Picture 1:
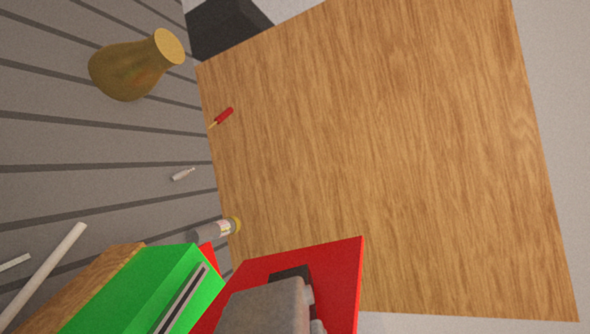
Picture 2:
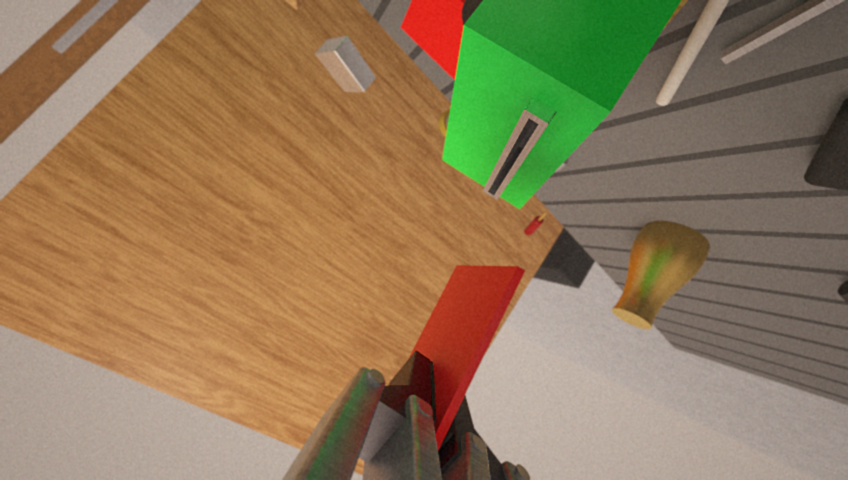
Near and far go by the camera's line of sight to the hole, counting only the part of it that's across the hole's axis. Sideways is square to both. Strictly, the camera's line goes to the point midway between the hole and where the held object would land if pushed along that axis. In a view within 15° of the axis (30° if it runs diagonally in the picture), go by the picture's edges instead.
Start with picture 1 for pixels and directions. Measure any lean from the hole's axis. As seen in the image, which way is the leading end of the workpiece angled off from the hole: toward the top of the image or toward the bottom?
bottom
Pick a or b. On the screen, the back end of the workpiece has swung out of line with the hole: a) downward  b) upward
b
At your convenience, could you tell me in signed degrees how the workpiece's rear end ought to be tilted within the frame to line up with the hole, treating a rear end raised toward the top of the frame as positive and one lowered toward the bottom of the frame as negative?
-6°
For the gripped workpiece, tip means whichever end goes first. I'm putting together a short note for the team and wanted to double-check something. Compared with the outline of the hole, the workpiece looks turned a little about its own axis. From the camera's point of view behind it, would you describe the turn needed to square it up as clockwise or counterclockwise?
Counterclockwise
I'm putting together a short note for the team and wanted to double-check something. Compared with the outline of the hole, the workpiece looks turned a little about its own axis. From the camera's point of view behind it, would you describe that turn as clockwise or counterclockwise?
Clockwise
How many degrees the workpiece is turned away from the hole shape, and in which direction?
13° clockwise
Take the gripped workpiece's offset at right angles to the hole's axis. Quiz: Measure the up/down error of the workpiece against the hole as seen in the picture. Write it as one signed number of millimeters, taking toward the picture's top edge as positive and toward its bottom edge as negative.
+6 mm
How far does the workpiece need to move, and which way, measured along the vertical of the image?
6 mm toward the bottom
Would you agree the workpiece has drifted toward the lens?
Yes
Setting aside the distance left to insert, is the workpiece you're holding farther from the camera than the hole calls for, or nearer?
Nearer
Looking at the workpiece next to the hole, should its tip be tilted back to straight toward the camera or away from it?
Its tip should be tilted back toward the camera.
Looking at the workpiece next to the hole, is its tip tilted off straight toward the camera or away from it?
Its tip is tilted off away from the camera.
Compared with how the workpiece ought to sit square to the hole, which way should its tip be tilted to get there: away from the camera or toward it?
Toward it
